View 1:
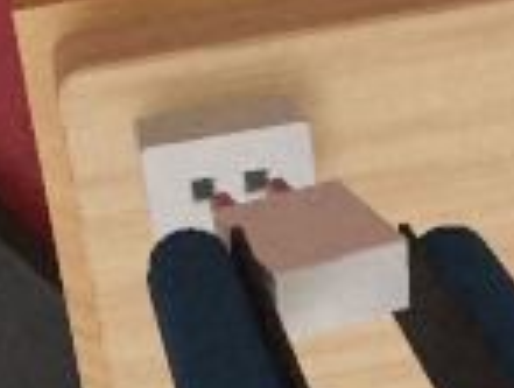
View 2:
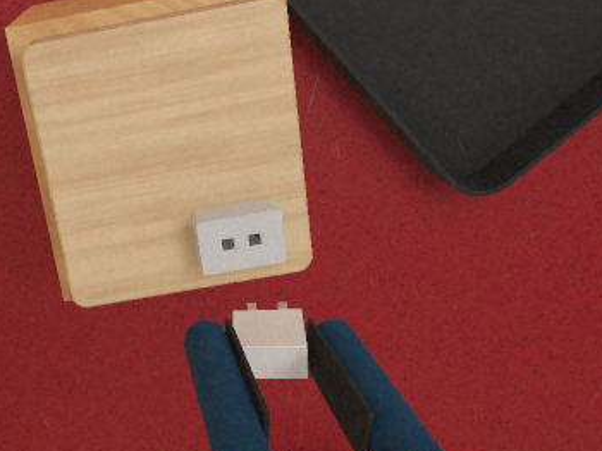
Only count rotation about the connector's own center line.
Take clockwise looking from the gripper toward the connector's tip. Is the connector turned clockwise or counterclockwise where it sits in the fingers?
counterclockwise
